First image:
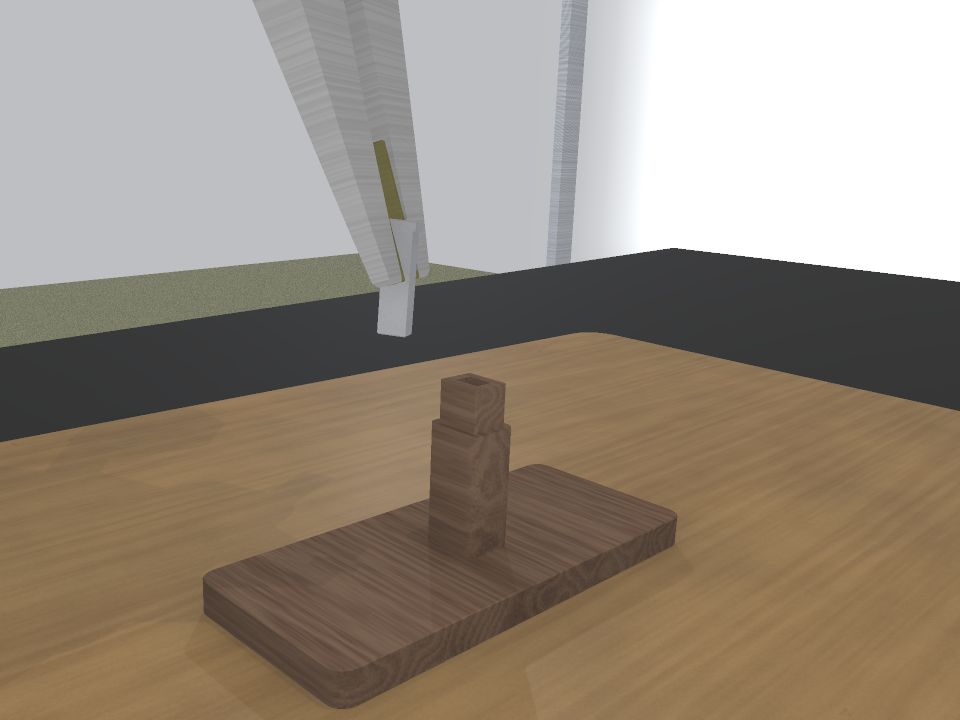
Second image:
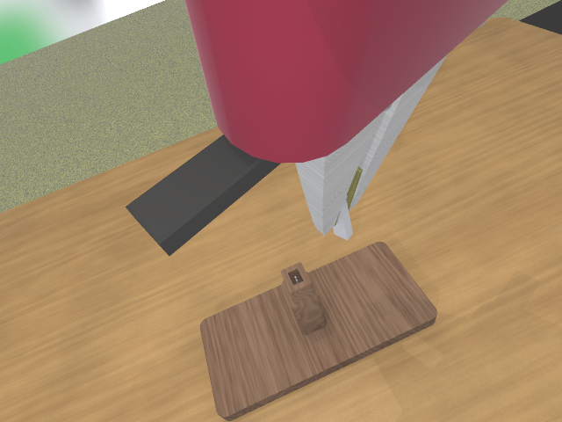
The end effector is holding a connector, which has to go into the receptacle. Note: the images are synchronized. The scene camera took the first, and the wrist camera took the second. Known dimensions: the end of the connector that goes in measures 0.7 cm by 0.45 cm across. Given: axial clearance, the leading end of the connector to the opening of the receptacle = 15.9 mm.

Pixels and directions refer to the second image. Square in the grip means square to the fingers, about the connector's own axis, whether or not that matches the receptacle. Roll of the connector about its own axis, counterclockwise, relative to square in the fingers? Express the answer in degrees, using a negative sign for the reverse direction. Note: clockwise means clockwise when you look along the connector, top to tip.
+6
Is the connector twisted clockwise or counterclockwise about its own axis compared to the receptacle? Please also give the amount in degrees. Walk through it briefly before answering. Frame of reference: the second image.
Across its tip, its midline runs from (337, 231) to (350, 237)
Matched to the receptacle, that would run from (340, 229) to (347, 239)
So it's rolled about 29° counterclockwise
=> counterclockwise, 29°
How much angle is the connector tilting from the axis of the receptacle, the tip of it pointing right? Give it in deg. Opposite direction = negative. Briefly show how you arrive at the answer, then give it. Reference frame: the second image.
Tip at (343, 234)
10 mm back along its center line: (340, 220)
If it were straight, that would be at (341, 220)
The difference has a component of 1.3 px left
At about 2.31 px/mm, that's 1.3 / 2.31 = 0.6 mm
Its top leans asin(0.6 / 10) = 3° that way, so its tip points right
=> +3
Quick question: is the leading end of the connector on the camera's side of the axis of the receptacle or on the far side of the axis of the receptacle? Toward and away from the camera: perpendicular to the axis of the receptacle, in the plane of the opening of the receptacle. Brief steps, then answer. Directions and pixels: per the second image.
The second image: tip at (343, 234), receptacle at (295, 276)
The first image: tip at (394, 334), receptacle at (473, 381)
Let g be the gap along the axis, d the offset away from the second image's camera, and s the offset to the right in the second image
s ≈ 26.7 mm
In the second image it looks 10.6 mm out along the axis: 0.54 g + 0.83 d - 0.12 s = 10.6
In the first image it looks 10.3 mm out along the axis: 0.97 g - 0.22 d - 0.14 s = 10.3
Solving: g = 15.9 mm, d = 6.3 mm
=> far side
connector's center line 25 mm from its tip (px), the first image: (401, 227)
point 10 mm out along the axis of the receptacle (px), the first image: (475, 343)
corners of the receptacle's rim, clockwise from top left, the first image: (455, 379), (470, 376), (491, 382), (476, 386)
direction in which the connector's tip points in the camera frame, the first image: [-0.09, 0.98, 0.20]
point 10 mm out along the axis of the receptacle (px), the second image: (291, 265)
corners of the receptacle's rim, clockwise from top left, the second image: (287, 272), (297, 268), (303, 280), (293, 285)
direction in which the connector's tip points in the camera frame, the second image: [0.27, 0.64, 0.72]
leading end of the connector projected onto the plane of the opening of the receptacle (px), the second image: (346, 254)
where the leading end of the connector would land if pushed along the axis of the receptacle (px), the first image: (392, 399)
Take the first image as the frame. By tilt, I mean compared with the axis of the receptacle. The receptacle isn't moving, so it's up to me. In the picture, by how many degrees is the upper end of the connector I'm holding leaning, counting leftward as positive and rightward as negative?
-3°
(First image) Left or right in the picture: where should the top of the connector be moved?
Left
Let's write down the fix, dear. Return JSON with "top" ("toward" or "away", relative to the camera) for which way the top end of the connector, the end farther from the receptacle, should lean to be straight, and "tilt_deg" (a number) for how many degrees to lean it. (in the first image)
{"top": "toward", "tilt_deg": 2}
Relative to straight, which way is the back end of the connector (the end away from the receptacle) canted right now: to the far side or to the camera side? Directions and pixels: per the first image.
Far side
